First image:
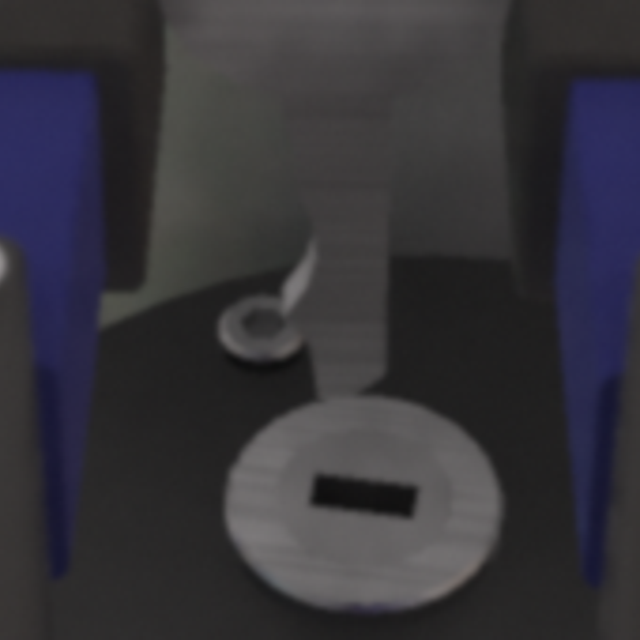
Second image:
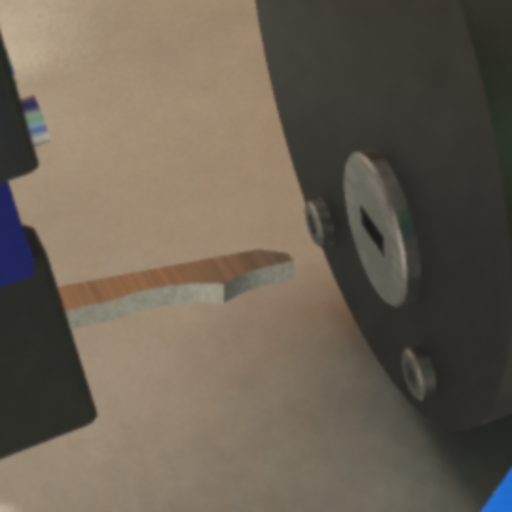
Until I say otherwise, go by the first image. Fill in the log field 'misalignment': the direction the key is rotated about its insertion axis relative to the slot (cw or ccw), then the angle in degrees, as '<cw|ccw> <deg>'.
ccw 8
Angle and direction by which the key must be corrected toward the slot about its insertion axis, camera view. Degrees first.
8° clockwise
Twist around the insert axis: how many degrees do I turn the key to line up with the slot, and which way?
8°, clockwise
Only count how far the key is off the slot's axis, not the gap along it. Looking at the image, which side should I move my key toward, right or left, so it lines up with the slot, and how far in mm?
Right, 2.3 mm
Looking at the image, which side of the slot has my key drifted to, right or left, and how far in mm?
Left, 2.3 mm
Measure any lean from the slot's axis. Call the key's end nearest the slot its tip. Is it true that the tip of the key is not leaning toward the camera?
Yes
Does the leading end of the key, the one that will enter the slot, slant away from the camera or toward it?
away
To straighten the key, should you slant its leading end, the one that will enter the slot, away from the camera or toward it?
toward
